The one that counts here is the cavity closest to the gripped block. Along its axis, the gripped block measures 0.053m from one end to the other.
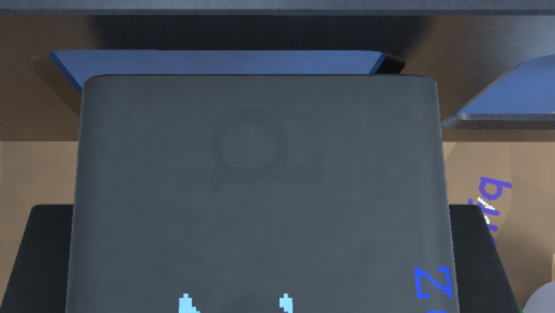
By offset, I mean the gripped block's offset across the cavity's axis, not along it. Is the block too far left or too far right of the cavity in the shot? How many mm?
Right, 4 mm
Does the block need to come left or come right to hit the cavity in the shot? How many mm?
Left, 4 mm
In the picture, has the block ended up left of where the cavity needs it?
No
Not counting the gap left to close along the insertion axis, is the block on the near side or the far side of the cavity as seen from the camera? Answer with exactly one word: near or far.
near
